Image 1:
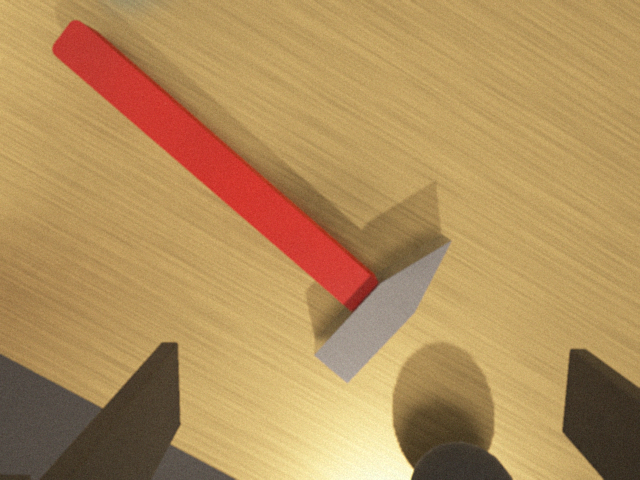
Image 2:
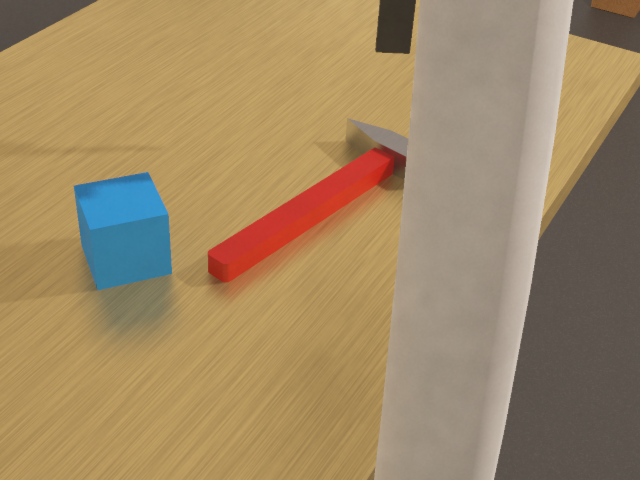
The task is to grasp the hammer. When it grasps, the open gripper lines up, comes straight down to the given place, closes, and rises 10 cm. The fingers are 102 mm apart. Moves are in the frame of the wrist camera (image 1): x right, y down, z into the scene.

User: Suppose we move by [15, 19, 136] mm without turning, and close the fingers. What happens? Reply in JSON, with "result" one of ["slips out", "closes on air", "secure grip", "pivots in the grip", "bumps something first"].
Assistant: {"result": "secure grip"}

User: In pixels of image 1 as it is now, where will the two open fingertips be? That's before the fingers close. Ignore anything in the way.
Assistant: [277, 346] and [469, 349]

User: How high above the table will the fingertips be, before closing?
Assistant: 7 mm
